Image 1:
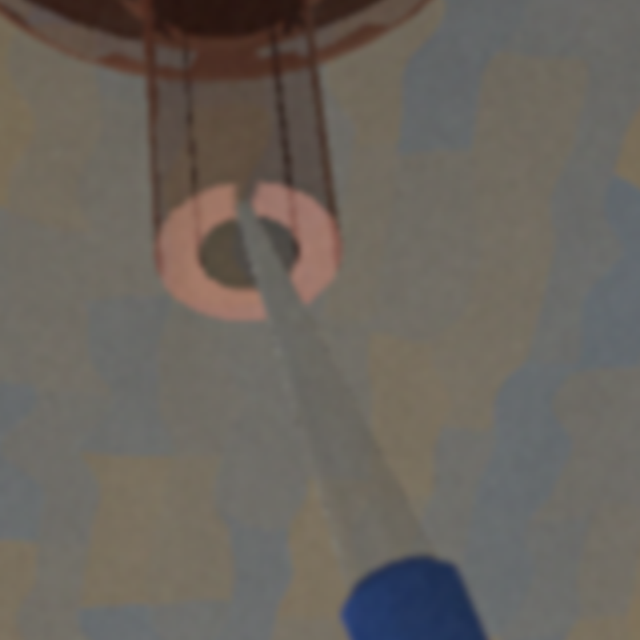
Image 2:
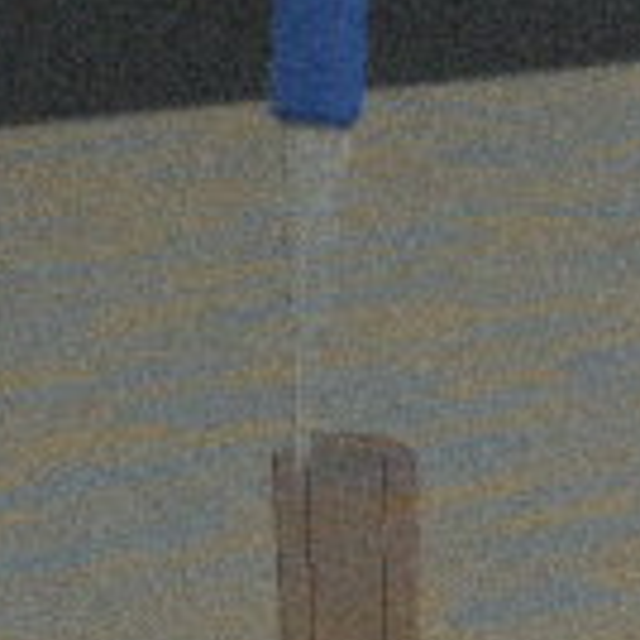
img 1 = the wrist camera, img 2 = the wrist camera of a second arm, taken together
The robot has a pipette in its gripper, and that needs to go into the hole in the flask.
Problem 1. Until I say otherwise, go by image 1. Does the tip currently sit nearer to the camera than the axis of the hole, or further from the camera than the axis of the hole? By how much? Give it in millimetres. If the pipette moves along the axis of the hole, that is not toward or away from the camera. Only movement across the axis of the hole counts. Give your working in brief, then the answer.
Image 1: tip at [242, 205], hole at [248, 253]
Image 2: tip at [301, 468], hole at [344, 459]
Let g be the gap along the axis, d the offset away from image 1's camera, and s the offset to the right in image 1
s ≈ -0.1 mm
In image 1 it looks -3.1 mm out along the axis: 0.68 g + 0.74 d = -3.1
In image 2 it looks -3.7 mm across the axis (right is positive): 0.83 d - 0.55 s = -3.7
Solving: g = 0.4 mm, d = -4.5 mm
So: nearer, 4.5 mm
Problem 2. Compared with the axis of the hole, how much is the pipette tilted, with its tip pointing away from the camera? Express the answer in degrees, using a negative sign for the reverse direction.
-15
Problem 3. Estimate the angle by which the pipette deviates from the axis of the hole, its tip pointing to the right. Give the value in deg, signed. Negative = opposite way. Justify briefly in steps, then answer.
Tip at [242, 205]
20 mm back along its center line: [347, 463]
If it were straight, that would be at [262, 430]
The difference has a component of 82.5 px to the right
At about 16.71 px/mm, that's 82.5 / 16.71 = 4.9 mm
Its rear end leans asin(4.9 / 20) = 14° that way, so its tip points to the left
So: -14
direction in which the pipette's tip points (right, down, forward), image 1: [-0.37, -0.83, 0.41]
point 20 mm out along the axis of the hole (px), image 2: [338, 234]
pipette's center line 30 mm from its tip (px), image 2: [315, 107]
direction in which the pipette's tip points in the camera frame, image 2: [-0.07, 0.99, 0.14]
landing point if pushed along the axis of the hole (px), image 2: [301, 472]
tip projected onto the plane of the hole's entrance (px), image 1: [242, 202]
